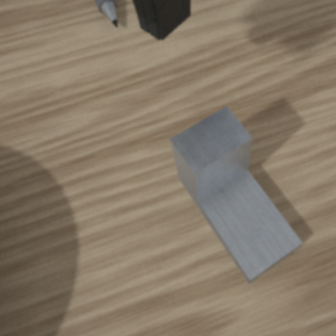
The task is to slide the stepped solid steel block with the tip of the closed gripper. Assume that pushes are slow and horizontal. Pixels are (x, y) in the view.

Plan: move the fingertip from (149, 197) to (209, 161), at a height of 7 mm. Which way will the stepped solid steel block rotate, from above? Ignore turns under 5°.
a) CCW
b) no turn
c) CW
c
